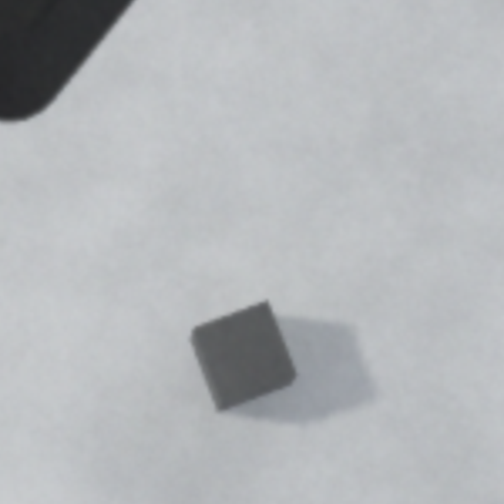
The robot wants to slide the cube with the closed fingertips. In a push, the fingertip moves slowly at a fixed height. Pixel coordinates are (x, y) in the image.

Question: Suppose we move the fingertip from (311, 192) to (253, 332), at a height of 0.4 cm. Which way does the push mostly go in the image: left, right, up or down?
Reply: down

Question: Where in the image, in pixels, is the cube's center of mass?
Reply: (242, 357)

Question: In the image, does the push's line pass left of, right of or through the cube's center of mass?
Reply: Through it

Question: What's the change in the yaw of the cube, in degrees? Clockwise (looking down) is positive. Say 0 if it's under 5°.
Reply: 0
